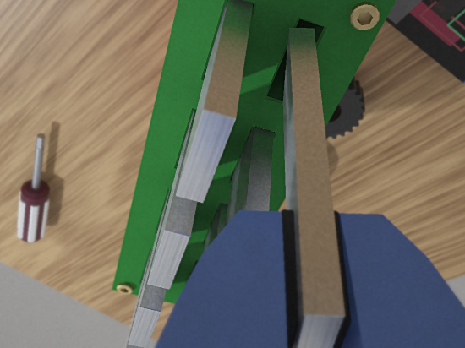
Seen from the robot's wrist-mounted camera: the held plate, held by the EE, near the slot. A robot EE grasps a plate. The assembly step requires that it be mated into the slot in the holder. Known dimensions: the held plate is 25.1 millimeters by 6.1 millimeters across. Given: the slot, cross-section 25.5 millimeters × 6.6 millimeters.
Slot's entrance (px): [293, 64]
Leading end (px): [297, 67]
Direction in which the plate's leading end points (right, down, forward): [0.02, -0.75, 0.66]
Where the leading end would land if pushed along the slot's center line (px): [297, 64]

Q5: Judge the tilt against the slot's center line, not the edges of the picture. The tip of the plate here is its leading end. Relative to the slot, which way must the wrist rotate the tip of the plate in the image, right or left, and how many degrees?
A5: Right, 3 degrees

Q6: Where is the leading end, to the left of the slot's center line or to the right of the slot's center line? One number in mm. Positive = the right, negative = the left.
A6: 1

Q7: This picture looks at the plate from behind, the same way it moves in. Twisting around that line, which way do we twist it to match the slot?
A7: Clockwise.

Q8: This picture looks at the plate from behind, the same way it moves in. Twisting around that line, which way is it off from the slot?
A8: Counterclockwise.

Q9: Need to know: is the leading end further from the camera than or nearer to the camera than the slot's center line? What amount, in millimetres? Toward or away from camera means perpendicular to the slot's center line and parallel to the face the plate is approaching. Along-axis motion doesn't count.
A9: 0 mm

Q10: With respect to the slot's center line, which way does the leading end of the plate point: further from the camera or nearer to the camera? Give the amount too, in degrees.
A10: Nearer, 6°
